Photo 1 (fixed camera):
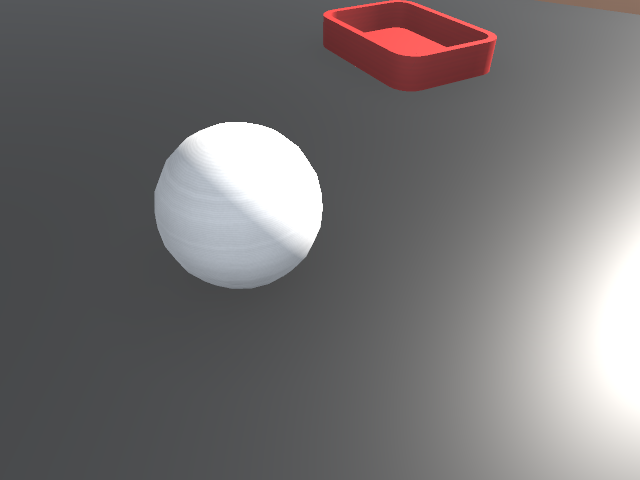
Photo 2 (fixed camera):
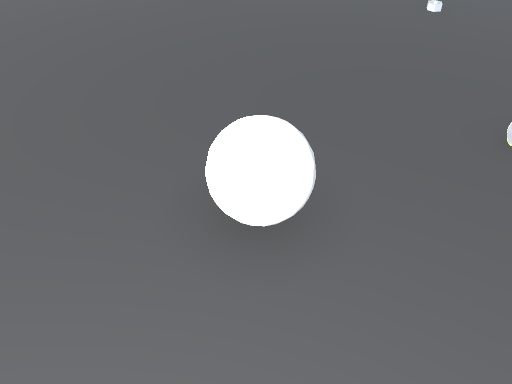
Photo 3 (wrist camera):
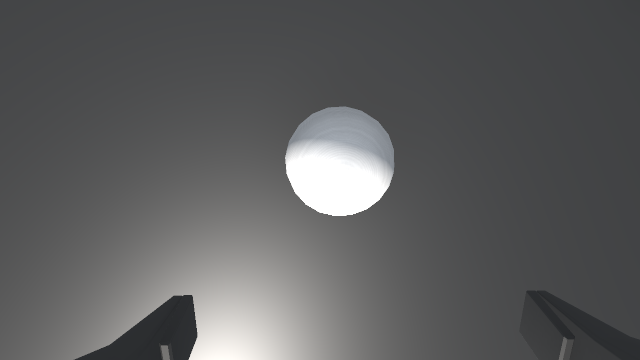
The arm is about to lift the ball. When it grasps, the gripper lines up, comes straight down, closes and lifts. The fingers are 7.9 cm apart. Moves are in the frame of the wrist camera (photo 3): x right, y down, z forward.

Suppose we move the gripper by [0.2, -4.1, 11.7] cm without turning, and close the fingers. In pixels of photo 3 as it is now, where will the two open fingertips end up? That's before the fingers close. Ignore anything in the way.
[266, 164] and [418, 163]

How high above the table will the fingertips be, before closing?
6.2 cm

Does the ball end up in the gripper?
No

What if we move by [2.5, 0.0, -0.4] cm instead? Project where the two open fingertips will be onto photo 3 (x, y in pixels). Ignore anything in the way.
[298, 321] and [637, 316]

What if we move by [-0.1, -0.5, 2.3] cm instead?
[215, 274] and [482, 271]

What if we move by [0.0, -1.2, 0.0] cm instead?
[195, 264] and [521, 260]

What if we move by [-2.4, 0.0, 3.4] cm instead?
[153, 281] and [398, 278]

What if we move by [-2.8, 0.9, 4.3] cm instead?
[150, 301] and [379, 298]
